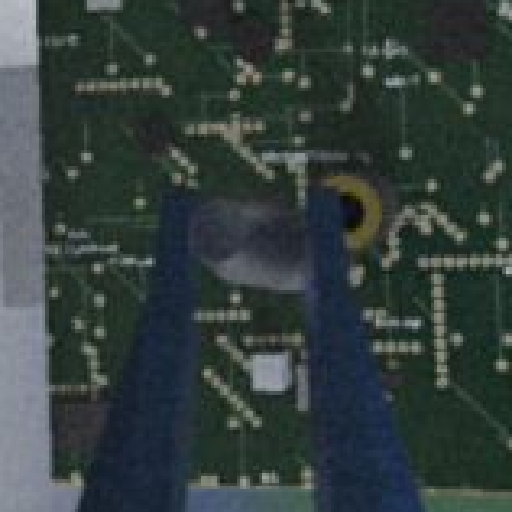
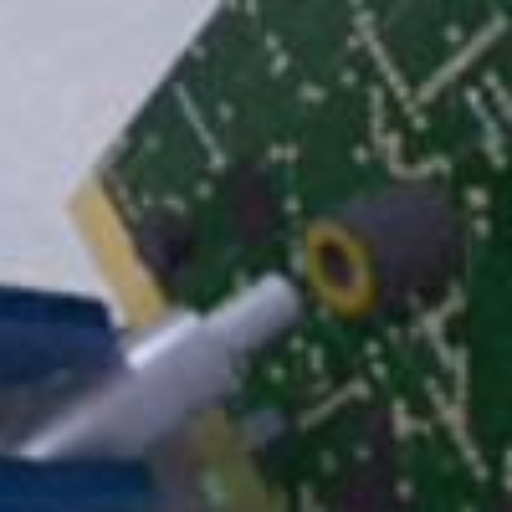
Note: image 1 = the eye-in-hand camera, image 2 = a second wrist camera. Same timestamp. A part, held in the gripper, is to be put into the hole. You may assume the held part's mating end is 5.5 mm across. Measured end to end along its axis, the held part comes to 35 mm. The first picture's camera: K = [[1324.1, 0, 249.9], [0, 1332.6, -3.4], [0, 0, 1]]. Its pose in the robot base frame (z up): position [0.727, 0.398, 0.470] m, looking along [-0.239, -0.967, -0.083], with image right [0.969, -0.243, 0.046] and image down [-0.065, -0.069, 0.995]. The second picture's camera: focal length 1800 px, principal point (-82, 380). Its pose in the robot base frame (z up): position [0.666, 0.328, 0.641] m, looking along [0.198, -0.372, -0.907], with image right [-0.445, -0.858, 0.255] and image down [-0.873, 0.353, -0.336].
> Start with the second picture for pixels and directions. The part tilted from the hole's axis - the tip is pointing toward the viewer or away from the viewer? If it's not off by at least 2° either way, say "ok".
Toward
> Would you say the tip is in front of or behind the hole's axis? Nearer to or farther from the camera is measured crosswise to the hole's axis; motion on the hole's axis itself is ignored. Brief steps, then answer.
Tip at (289, 294), hole at (335, 265)
Gap along the axis ≈ 9.7 mm
Pushed straight in, it lands at (363, 262)
Its miss has a component of 27.2 px toward the viewer
Scale that way ≈ 5.8 px/mm
Offset = 27.2 / 5.8 = 4.7 mm
Final answer: In front
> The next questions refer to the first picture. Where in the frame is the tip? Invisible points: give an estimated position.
(321, 254)
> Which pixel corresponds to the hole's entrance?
(344, 212)
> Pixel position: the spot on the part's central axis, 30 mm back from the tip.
(234, 233)
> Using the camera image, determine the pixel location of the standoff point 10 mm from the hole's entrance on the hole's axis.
(331, 219)
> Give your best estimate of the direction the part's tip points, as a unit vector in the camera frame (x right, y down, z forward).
[0.37, 0.25, 0.89]
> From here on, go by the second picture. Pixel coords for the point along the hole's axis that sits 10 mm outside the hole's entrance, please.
(260, 298)
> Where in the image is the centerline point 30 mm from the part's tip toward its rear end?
(46, 452)
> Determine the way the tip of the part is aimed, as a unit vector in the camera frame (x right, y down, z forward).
[0.83, -0.52, 0.22]
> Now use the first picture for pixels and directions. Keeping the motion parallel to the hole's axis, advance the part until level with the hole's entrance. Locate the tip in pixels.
(335, 245)
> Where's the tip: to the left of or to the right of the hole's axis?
Left
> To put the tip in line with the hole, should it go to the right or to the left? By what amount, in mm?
Right, 1.4 mm
